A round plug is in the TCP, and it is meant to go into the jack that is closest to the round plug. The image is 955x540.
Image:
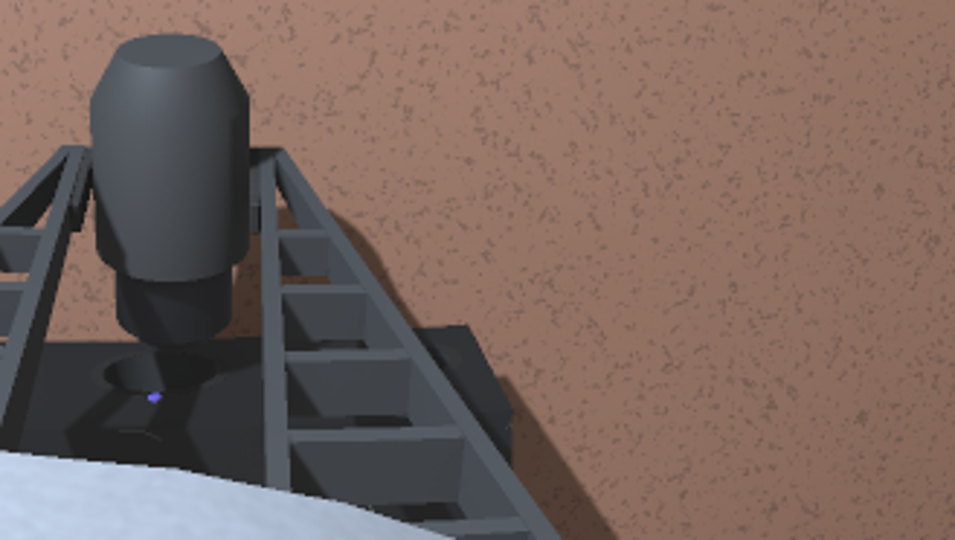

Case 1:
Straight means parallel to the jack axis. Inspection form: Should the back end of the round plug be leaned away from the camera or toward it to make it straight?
The back end should be leaned 13° away from the camera.
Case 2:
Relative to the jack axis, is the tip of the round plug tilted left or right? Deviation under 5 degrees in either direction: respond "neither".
neither
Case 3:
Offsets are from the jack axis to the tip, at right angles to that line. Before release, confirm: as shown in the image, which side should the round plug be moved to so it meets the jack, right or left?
Left
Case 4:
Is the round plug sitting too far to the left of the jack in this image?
No
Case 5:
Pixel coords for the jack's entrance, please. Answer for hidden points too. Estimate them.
(160, 371)
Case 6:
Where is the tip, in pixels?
(174, 328)
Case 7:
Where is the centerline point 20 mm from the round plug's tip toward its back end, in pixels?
(171, 206)
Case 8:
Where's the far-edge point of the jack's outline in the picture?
(160, 353)
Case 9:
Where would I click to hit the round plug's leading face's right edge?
(215, 327)
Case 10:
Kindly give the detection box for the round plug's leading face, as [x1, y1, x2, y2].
[134, 308, 214, 349]
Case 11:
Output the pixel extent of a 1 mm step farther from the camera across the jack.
2.3
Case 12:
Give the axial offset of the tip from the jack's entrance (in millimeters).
6.7
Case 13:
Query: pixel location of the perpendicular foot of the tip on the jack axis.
(158, 329)
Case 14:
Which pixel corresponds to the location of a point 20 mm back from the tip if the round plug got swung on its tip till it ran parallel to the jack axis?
(167, 196)
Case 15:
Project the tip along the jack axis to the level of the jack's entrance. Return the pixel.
(177, 370)
